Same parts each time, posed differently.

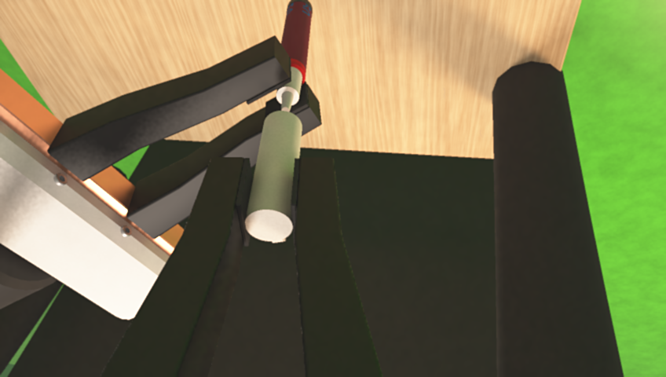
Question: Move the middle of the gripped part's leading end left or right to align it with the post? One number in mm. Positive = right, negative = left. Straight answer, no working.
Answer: +0.1
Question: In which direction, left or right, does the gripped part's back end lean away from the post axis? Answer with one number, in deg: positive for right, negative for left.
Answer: 0
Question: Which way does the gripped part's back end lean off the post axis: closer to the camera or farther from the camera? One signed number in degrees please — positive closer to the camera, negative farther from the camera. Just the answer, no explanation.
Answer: 0
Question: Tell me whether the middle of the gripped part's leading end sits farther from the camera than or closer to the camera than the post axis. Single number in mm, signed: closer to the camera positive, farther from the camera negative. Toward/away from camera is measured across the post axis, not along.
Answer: -0.5
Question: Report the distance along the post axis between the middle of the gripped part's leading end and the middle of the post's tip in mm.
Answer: 8.4 mm

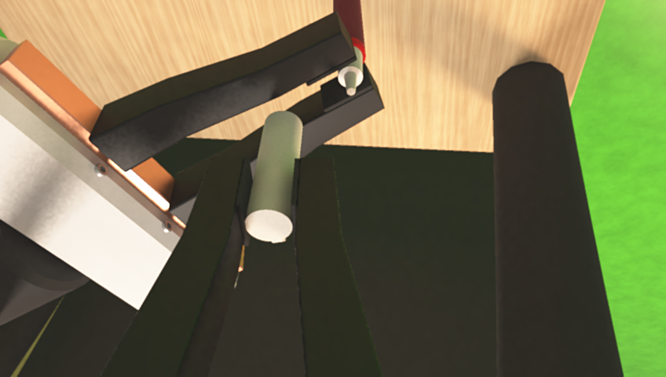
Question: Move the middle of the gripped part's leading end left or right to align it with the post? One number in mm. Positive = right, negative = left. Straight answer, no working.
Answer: +21.7
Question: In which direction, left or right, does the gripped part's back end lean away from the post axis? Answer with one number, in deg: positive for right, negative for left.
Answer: -1
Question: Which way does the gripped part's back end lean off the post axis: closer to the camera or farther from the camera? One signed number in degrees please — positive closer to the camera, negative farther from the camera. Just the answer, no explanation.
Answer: 0
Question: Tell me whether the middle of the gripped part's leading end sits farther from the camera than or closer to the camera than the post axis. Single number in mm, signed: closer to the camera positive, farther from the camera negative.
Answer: -14.0
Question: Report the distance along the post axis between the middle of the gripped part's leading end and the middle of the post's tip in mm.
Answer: 1.1 mm

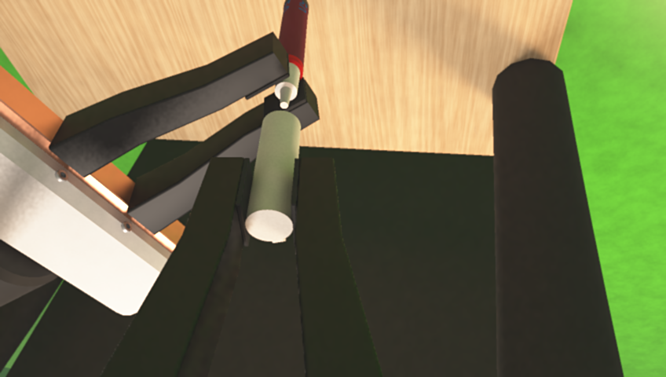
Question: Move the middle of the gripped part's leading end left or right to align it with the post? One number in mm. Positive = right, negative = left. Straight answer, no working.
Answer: 0.0
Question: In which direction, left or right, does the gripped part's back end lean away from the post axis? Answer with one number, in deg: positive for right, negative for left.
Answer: 0
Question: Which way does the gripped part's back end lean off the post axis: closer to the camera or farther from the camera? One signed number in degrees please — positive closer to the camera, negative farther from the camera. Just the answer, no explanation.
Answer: 0
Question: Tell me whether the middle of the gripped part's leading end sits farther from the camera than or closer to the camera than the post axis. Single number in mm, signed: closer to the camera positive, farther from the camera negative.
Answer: 0.0
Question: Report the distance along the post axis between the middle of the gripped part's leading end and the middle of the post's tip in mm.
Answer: 12.0 mm
